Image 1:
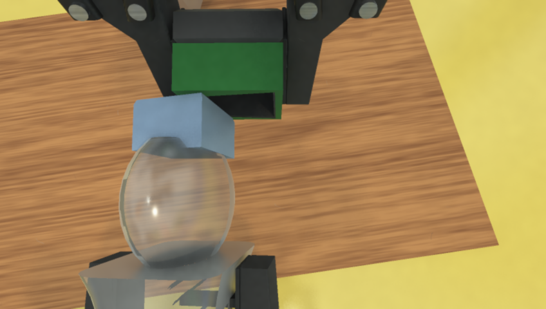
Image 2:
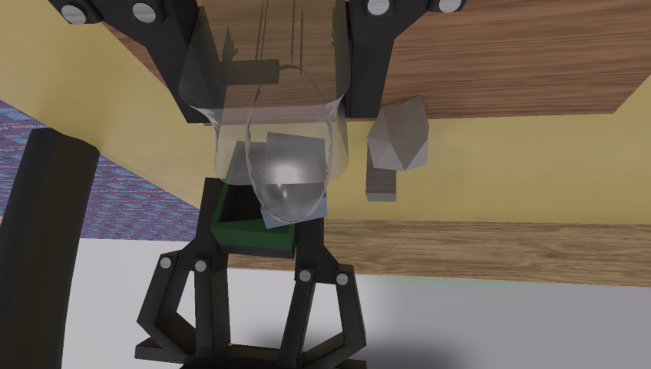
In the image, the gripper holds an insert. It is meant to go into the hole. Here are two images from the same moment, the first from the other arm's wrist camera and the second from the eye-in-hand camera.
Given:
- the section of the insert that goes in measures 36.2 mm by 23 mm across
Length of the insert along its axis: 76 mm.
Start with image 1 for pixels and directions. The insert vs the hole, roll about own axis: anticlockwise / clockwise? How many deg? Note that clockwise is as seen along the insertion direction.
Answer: Anticlockwise, 7°

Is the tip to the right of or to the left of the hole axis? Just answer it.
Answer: Left

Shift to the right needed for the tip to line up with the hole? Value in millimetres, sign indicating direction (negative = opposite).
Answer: +16.4

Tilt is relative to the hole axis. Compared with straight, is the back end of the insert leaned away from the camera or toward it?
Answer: Toward the camera

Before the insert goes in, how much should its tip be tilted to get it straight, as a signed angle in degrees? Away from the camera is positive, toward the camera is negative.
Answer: -2°
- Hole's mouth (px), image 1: [237, 107]
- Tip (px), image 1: [187, 108]
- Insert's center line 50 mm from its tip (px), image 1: [184, 261]
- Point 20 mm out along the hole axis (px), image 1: [236, 166]
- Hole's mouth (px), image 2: [260, 183]
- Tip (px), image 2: [298, 189]
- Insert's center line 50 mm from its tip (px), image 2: [283, 100]
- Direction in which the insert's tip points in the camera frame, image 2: [0.03, 0.55, 0.83]
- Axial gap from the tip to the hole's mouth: 0.7 mm
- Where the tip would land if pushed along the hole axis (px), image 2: [298, 190]
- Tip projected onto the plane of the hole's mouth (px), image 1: [187, 106]
